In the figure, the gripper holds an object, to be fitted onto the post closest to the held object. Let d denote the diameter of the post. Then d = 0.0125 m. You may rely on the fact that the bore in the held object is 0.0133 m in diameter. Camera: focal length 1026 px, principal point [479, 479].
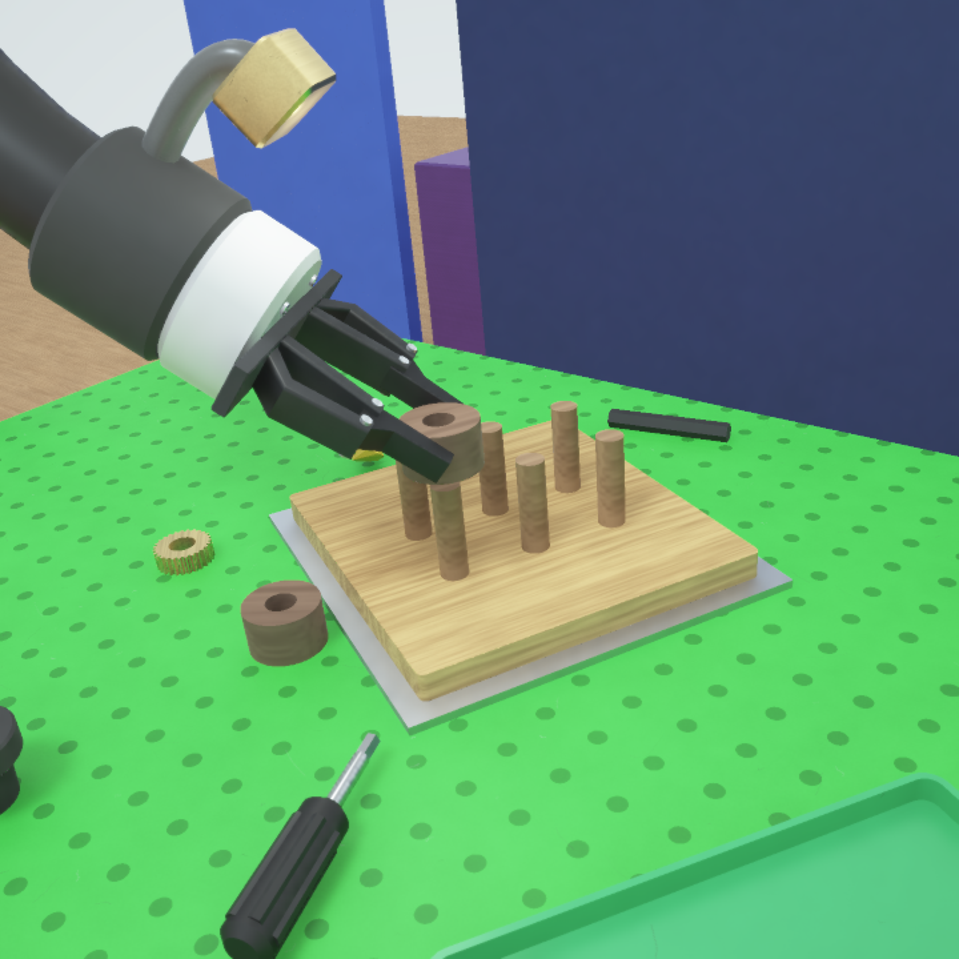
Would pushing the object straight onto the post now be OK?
Yes. It's lined up and straight, so push it straight on.
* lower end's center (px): [443, 465]
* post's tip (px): [445, 484]
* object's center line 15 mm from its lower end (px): [439, 432]
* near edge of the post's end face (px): [445, 491]
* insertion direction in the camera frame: [0.08, 0.88, 0.46]
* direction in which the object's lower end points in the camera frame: [0.08, 0.88, 0.46]
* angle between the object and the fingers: 53°
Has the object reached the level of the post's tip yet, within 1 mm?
no
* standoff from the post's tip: 8.6 mm
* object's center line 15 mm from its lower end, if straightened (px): [439, 432]
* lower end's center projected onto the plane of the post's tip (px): [445, 484]
